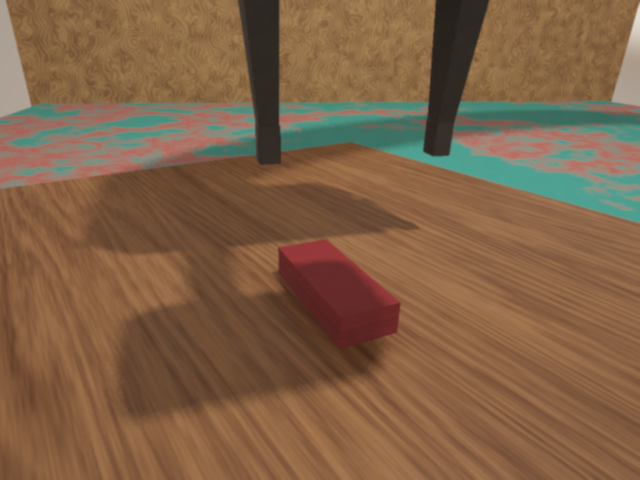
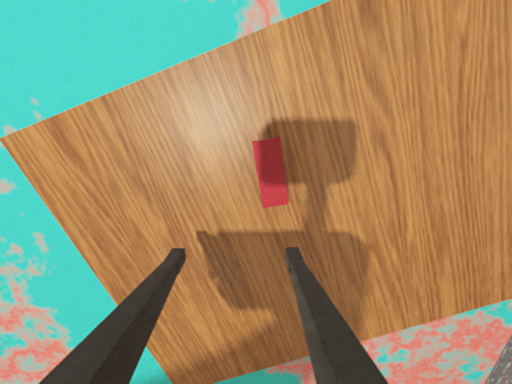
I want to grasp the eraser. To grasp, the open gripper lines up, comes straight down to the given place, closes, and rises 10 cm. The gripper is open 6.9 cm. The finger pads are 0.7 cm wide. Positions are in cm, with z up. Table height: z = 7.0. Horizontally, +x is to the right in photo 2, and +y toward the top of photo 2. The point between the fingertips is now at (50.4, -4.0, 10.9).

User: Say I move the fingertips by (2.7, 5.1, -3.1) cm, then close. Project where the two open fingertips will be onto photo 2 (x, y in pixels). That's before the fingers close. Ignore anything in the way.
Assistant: (226, 172) and (315, 172)

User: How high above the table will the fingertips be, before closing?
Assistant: 0.7 cm

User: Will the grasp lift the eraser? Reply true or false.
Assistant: true
